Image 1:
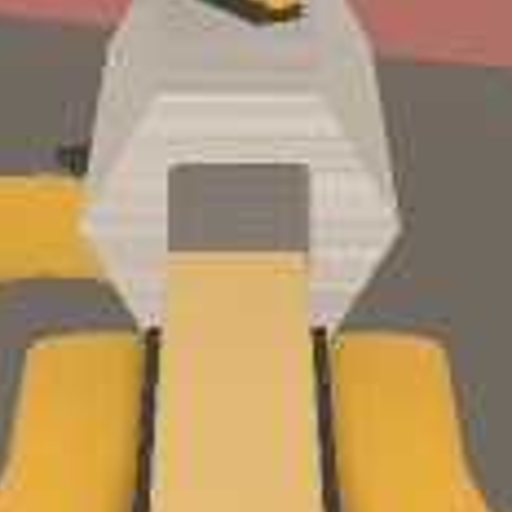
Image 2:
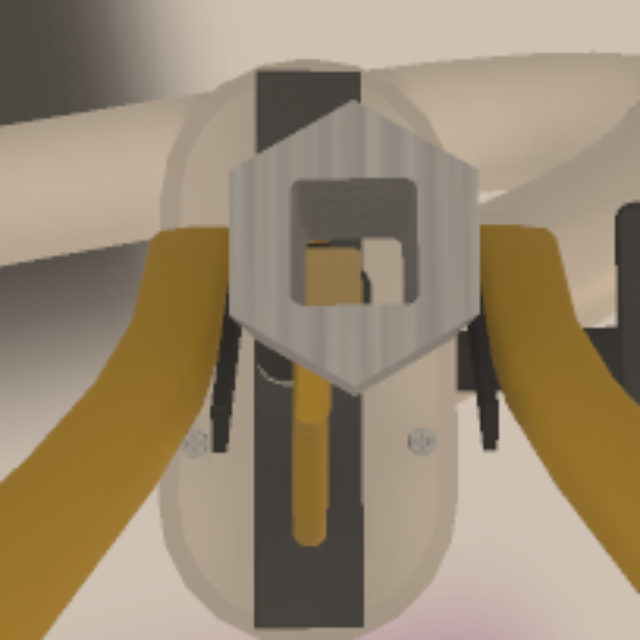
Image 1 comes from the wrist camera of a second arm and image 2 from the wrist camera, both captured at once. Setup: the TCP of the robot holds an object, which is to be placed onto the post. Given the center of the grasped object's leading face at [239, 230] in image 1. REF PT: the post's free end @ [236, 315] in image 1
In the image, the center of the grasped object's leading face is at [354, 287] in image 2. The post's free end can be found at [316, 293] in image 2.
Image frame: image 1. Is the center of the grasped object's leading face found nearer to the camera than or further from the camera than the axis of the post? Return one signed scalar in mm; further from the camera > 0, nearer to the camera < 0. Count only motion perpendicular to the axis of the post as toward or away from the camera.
-4
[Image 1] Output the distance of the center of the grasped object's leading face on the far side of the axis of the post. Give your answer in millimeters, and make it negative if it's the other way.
-4
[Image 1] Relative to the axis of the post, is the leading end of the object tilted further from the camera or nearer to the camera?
nearer
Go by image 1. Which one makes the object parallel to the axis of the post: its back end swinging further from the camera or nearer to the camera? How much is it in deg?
nearer, 1.6 degrees
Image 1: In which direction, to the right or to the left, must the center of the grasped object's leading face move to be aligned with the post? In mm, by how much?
0 mm
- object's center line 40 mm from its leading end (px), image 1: [239, 62]
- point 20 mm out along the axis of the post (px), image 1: [236, 206]
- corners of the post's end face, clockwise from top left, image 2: [271, 248], [361, 248], [361, 337], [271, 338]
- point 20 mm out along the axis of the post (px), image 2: [318, 277]
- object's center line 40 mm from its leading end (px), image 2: [354, 248]
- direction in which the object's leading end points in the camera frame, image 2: [-0.02, 0.13, 0.99]
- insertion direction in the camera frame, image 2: [-0.05, 0.12, 0.99]
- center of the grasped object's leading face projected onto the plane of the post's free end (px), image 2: [352, 291]
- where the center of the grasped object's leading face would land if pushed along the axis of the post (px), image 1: [239, 263]
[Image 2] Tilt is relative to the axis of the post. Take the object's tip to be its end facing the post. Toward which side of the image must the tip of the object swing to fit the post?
Left
